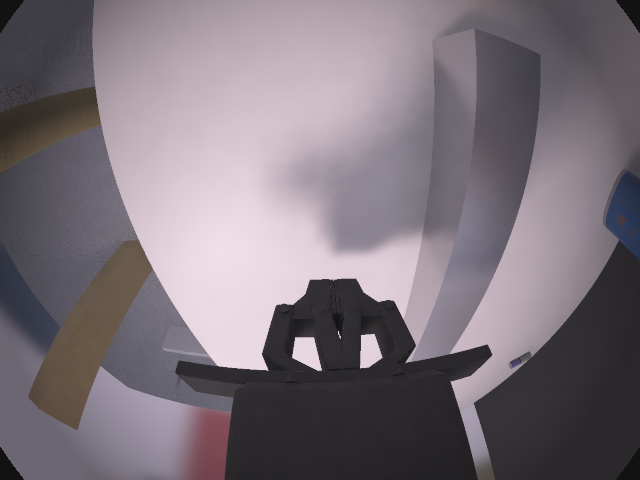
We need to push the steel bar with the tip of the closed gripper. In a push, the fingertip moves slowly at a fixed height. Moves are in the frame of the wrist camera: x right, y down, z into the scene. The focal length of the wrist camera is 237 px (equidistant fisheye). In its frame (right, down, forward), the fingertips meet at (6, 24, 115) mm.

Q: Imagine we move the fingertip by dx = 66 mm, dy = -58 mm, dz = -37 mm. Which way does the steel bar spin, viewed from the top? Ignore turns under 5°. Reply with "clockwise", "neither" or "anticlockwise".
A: clockwise
